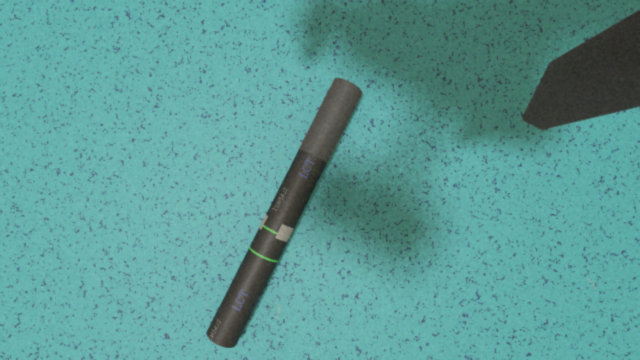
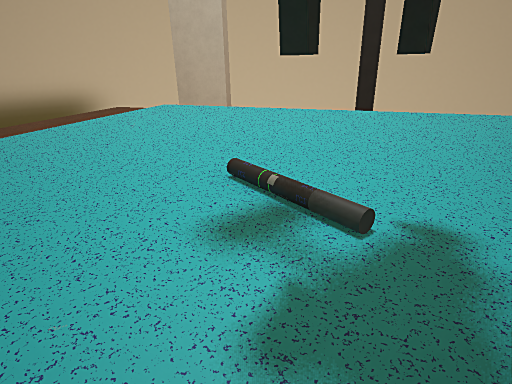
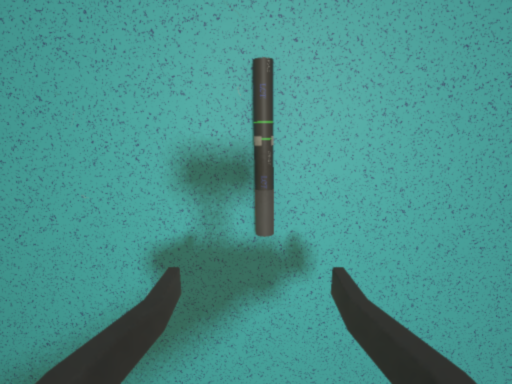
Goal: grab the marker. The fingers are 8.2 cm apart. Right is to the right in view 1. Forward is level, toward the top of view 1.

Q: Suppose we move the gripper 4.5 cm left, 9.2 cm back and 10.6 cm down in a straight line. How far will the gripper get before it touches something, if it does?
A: About 13.8 cm
